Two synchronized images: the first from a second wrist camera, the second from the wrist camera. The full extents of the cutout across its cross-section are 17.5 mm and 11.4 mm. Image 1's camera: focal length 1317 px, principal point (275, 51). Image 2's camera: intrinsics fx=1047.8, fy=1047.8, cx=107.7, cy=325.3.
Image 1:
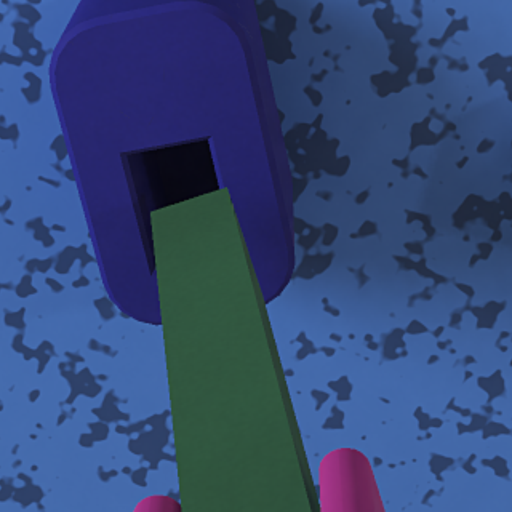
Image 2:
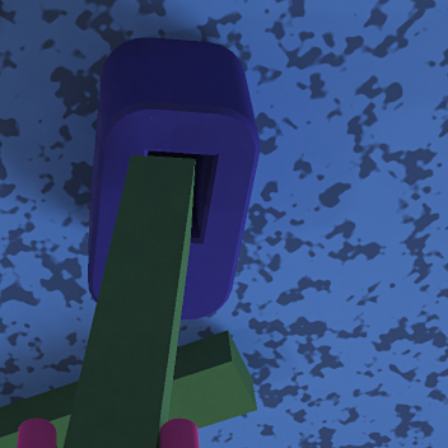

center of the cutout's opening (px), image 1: (180, 207)
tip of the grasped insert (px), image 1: (207, 254)
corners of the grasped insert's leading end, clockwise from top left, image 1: (150, 212), (227, 187), (262, 295), (188, 320)
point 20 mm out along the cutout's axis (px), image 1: (169, 273)
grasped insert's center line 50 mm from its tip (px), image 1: (249, 471)
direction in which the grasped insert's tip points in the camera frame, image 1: [-0.13, -0.27, 0.95]
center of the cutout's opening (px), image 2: (175, 197)
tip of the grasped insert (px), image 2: (161, 200)
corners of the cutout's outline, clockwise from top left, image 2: (148, 152), (214, 157), (200, 240), (137, 236)
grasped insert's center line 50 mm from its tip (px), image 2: (126, 401)
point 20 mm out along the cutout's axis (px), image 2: (181, 265)
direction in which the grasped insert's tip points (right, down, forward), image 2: [0.13, -0.62, 0.77]
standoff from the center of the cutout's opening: 8 mm
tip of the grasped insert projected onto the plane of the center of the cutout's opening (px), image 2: (159, 176)
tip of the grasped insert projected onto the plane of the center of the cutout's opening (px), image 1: (210, 230)
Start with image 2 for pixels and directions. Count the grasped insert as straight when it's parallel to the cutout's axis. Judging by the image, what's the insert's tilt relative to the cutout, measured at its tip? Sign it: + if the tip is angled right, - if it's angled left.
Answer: 7°
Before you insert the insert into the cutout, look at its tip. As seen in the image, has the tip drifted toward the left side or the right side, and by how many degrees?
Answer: The right side, 7 degrees
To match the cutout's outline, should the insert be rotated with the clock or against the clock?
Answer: with
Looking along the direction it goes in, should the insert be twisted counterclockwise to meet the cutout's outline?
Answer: No.
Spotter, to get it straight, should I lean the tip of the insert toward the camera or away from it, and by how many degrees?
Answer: Toward the camera, 2°
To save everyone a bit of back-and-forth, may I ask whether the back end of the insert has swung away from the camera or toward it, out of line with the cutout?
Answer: Toward
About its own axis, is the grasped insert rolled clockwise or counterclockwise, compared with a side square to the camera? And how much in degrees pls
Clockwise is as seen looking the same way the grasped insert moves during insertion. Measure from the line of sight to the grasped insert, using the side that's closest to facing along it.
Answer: counterclockwise, 7°
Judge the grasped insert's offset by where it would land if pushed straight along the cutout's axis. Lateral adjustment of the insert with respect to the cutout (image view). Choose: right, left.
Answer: Right
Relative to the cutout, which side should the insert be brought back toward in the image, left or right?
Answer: Right
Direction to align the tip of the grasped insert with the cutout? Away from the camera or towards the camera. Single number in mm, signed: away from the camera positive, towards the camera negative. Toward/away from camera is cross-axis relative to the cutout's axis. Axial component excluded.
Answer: 5
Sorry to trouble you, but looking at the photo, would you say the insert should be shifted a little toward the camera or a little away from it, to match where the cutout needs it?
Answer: away
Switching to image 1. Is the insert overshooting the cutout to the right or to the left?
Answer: right
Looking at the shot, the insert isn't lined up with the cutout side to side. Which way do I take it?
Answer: Left
